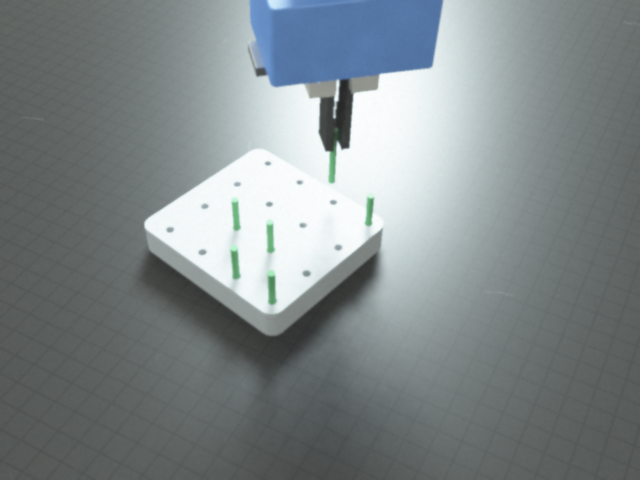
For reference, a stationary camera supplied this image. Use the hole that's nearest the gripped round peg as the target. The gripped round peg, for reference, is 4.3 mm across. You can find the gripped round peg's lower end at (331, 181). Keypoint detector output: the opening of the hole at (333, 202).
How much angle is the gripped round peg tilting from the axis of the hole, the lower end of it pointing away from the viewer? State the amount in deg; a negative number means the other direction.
-3
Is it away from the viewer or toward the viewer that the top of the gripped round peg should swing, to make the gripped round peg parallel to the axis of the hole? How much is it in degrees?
Toward, 3 degrees
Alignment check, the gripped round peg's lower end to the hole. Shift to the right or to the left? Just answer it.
Right
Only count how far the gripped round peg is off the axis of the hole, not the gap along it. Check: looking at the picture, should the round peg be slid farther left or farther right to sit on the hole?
Farther right
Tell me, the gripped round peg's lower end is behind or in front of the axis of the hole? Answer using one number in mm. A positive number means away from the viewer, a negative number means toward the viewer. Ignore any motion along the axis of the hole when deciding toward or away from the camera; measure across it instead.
+5.2
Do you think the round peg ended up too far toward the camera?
No
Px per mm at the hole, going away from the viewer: 1.1
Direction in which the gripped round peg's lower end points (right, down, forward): [-0.03, 0.75, 0.66]
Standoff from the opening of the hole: 11.3 mm
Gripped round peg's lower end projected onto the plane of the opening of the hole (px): (331, 196)
